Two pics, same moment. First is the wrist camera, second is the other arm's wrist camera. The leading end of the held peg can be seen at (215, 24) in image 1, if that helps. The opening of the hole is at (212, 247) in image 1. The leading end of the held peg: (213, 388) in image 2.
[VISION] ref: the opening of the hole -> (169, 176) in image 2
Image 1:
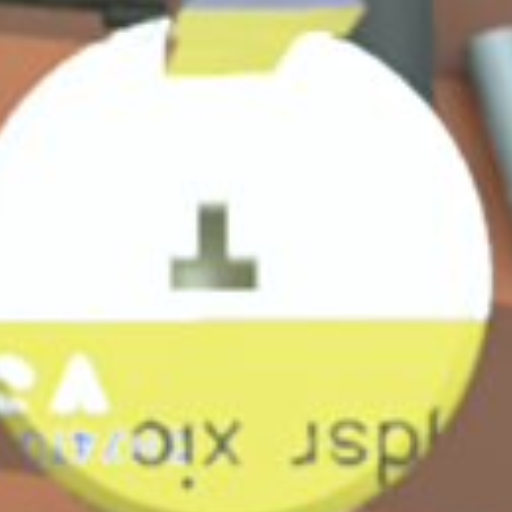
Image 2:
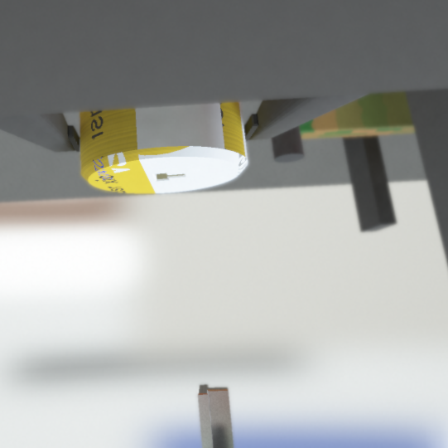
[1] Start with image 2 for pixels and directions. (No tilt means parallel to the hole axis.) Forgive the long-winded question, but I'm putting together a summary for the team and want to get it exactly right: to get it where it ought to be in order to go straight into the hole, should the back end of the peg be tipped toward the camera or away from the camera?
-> Toward
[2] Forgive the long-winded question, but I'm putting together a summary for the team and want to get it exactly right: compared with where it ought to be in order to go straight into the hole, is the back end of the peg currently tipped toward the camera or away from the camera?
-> Away
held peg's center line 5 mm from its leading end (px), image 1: (223, 8)
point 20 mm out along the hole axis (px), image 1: (212, 216)
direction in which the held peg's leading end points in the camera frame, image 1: [-0.09, 0.27, 0.96]
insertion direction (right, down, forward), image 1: [0.04, 0.27, 0.96]
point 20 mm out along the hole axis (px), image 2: (174, 237)
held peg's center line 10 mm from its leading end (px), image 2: (216, 425)
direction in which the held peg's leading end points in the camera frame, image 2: [-0.07, -0.98, 0.17]
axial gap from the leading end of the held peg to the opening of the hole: 64.2 mm
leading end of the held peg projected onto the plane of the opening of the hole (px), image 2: (194, 174)
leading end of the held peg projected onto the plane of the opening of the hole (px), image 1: (213, 170)
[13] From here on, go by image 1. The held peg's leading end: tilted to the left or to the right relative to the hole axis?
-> left
